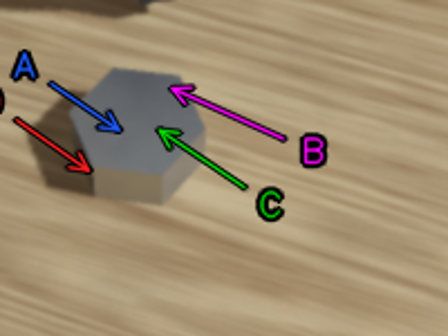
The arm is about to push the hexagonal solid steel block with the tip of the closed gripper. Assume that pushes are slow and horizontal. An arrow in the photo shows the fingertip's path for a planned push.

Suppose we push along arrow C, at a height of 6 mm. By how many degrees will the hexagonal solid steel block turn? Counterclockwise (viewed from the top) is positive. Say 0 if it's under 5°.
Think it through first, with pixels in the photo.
The push goes from [244, 187] to [159, 130].
In the photo, it goes mostly left.
The center of mass is at [137, 136]. Projected to the push's height, it's at [138, 142].
The push's line passes above the center of mass.
Pushing left, above the center of mass, turns it counterclockwise.
Answer: 39
